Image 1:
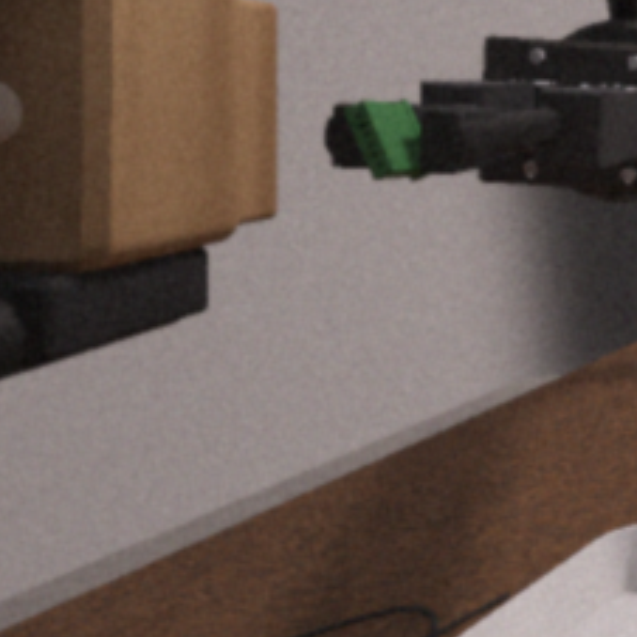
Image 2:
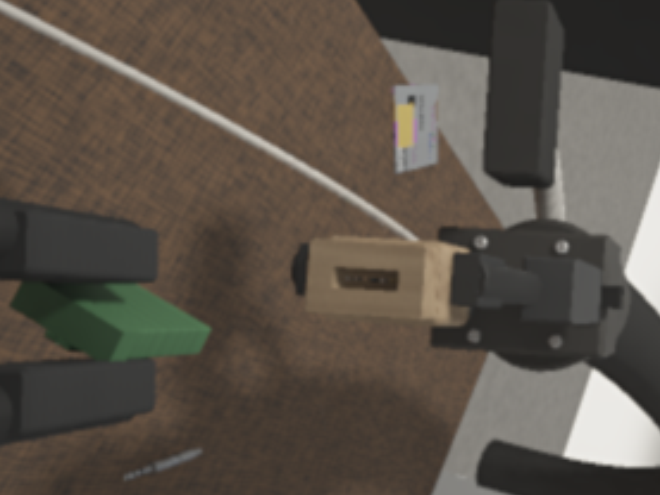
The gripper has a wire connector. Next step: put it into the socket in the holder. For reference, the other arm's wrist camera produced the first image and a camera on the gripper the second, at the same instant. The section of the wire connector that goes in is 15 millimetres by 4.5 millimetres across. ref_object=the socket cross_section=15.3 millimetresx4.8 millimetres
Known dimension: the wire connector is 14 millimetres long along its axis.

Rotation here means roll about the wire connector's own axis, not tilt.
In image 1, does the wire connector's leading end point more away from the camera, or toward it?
toward
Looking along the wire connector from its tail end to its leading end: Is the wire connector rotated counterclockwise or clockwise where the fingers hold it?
clockwise
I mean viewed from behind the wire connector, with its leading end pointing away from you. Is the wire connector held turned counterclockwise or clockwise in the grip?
clockwise
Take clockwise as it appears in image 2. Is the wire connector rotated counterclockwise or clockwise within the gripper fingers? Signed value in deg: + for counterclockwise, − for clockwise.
-28
